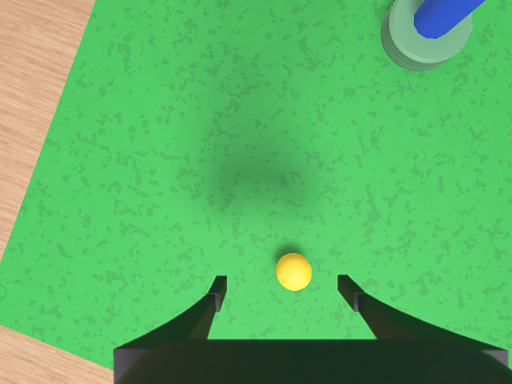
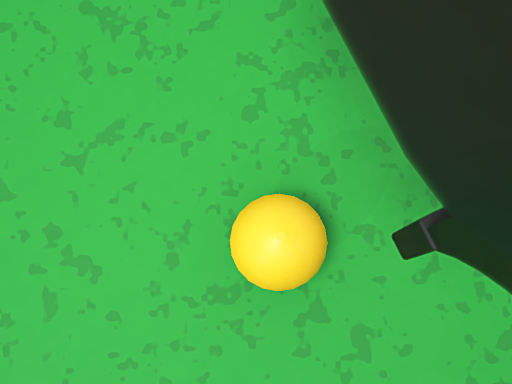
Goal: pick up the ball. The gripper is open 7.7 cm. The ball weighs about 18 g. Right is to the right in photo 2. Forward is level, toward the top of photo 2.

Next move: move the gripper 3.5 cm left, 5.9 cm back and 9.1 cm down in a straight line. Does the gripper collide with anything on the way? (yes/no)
no
